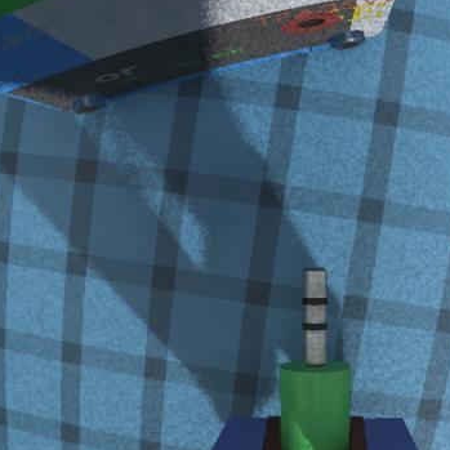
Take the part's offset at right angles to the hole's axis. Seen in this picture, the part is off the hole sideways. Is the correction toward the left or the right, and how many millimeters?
Toward the right, 6 mm
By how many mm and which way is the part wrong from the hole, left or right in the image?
6 mm left
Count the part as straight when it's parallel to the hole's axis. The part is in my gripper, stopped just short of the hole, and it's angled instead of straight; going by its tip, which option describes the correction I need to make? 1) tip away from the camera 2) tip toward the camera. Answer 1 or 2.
2
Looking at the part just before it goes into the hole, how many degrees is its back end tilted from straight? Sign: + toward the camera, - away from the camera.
+7°
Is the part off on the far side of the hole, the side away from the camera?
Yes
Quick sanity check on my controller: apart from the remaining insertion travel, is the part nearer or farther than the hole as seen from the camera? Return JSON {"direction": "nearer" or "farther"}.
{"direction": "farther"}
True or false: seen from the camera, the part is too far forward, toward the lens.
False
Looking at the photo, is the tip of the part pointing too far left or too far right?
It's pointing too far right.
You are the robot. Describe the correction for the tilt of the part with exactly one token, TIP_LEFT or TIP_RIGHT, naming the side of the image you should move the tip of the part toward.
TIP_LEFT
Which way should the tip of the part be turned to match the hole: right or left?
Left
